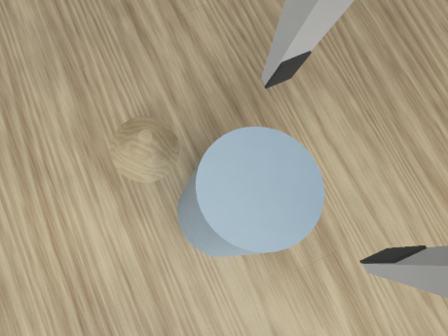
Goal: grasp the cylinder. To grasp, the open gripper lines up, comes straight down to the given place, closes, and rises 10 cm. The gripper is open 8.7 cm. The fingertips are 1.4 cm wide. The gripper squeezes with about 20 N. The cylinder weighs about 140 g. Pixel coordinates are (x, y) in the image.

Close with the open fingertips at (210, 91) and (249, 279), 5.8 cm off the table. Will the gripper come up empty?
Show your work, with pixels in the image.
Way in: clear.
The fingers overlap it by 2.0 cm from their tips.
Width at the pads: 5.0 cm
Once gripped, the pads press on it head-on.
Weight: about 140 g
Center of mass: (236, 202), 0.6 cm horizontally from the middle of where it's gripped
The pads can hold that.
Answer: No.
